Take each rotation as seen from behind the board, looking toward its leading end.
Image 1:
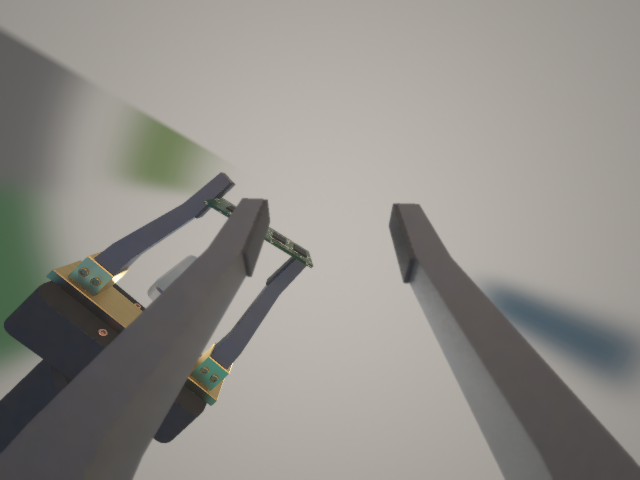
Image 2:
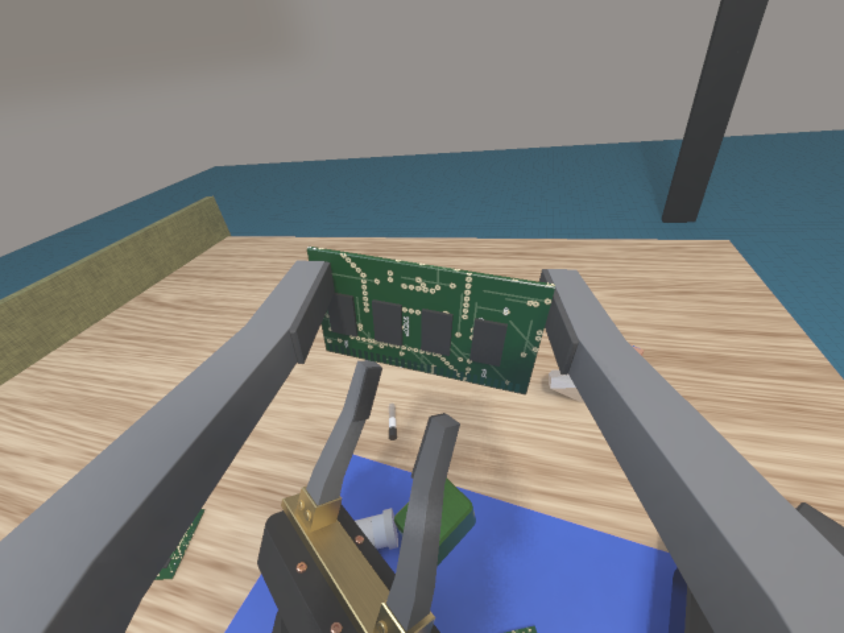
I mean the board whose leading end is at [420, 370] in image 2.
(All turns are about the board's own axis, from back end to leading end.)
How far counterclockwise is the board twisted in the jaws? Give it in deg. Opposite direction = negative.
-13.7
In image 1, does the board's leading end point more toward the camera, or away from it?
toward
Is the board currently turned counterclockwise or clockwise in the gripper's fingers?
clockwise
